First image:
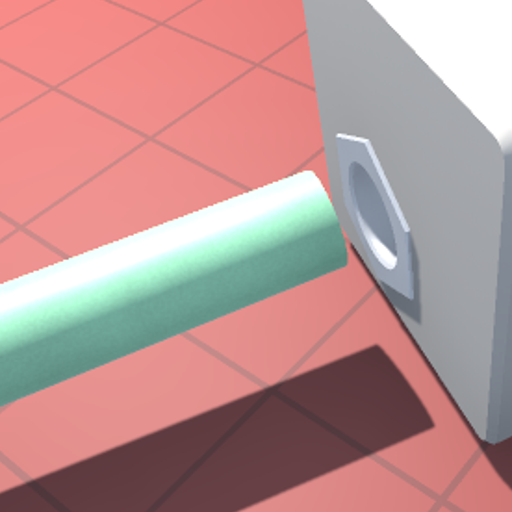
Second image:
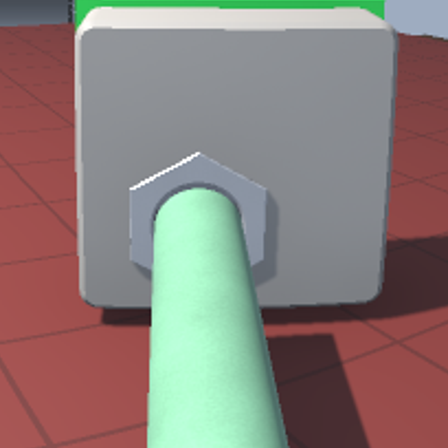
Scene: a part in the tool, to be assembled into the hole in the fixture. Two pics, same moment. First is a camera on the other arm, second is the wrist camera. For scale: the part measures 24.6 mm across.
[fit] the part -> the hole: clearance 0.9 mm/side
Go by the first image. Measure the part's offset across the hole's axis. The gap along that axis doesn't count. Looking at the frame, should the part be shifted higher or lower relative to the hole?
Lower

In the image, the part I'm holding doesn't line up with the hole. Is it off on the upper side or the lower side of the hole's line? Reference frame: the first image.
upper

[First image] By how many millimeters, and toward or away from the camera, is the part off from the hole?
2.6 mm toward the camera.

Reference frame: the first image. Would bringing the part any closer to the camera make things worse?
Yes

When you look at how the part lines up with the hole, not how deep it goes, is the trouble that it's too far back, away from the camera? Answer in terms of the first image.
No
